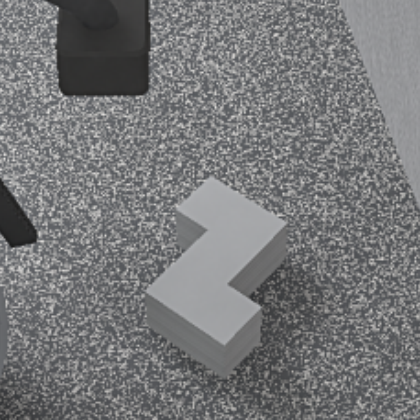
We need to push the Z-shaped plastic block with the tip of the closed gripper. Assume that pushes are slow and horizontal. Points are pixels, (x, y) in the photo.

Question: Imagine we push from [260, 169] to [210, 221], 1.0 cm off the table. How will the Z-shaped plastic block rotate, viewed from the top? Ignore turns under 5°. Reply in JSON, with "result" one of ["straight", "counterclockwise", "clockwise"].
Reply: {"result": "counterclockwise"}
